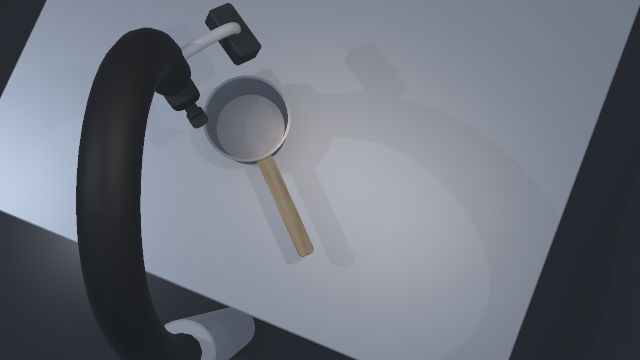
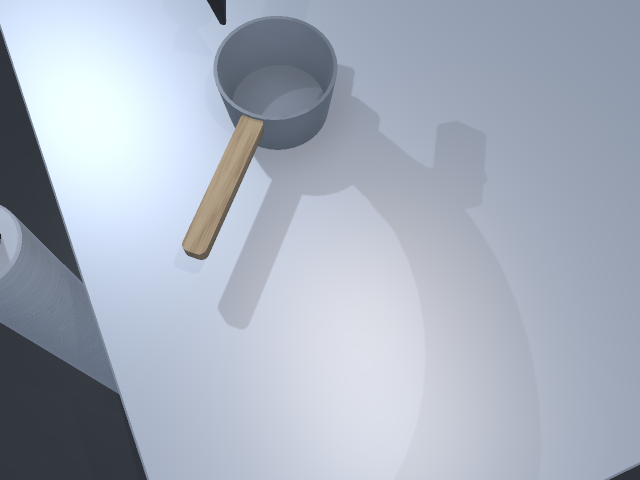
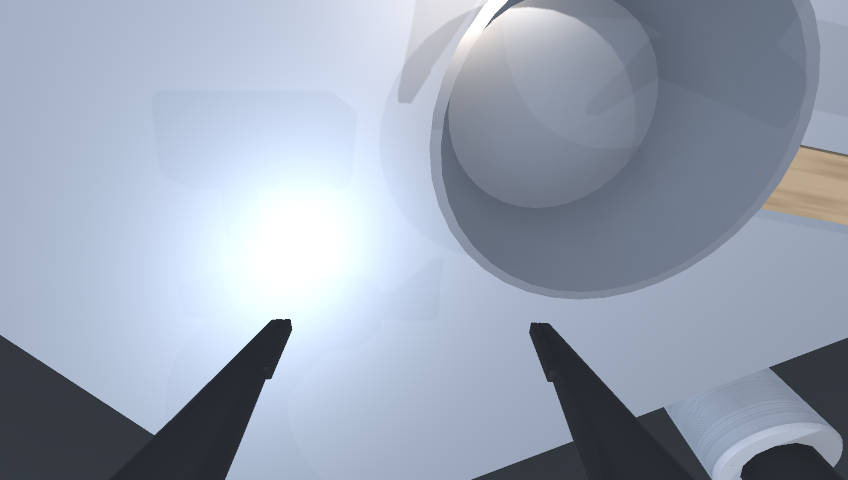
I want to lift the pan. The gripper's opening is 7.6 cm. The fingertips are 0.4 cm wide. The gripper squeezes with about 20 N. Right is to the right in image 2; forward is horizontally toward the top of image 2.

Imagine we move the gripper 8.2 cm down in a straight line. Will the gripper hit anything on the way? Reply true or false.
true
